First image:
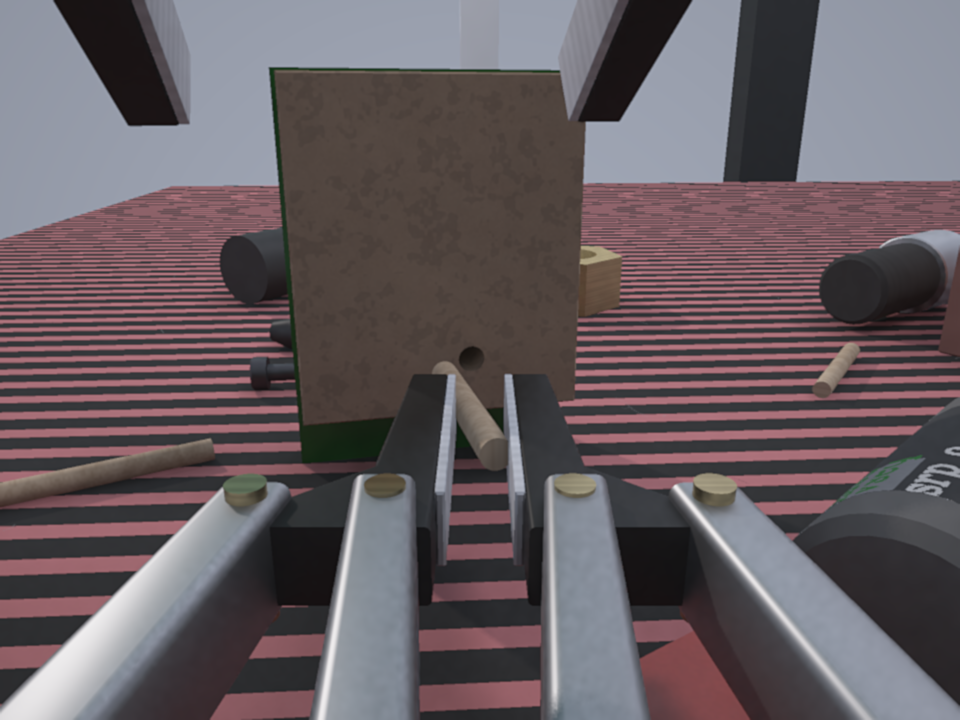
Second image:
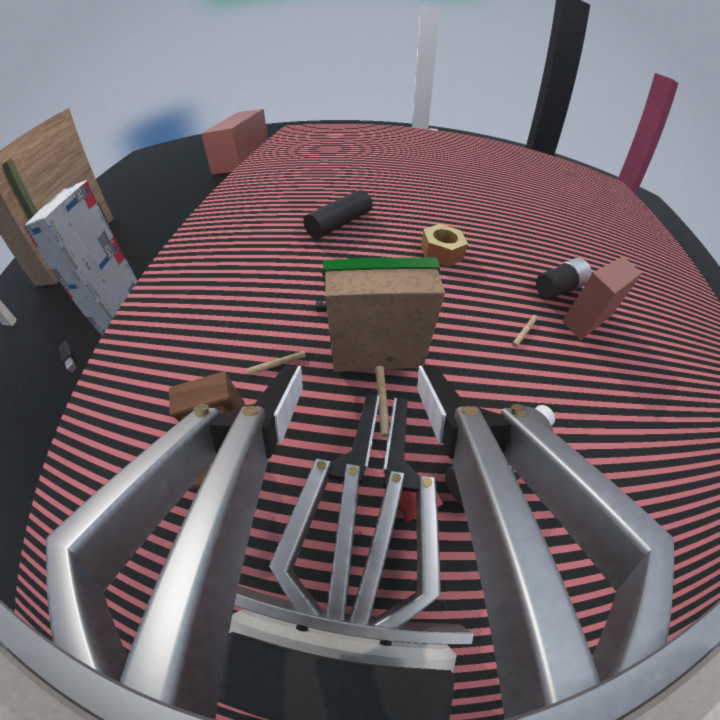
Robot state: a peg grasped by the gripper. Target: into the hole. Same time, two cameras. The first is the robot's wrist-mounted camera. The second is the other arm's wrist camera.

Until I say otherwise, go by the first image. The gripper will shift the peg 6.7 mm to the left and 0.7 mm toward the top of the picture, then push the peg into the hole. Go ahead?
No. That move goes the wrong way. Swing the peg's back end 4° toward the bottom of the picture, pivoting on its leading end. Move the peg 6.7 mm to the right and 0.7 mm toward the top of the picture. Then push it straight in.
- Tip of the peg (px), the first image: [444, 373]
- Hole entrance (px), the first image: [471, 358]
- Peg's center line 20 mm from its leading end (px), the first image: [464, 404]
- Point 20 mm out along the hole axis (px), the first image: [496, 393]
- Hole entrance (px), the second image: [389, 359]
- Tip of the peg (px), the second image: [379, 368]
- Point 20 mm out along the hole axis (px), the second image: [393, 388]
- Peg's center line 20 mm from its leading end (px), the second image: [382, 397]
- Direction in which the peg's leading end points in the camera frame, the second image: [-0.04, -0.79, 0.62]
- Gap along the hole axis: 5.6 mm
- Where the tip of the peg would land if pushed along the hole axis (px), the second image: [378, 360]
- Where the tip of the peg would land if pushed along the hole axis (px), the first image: [439, 364]
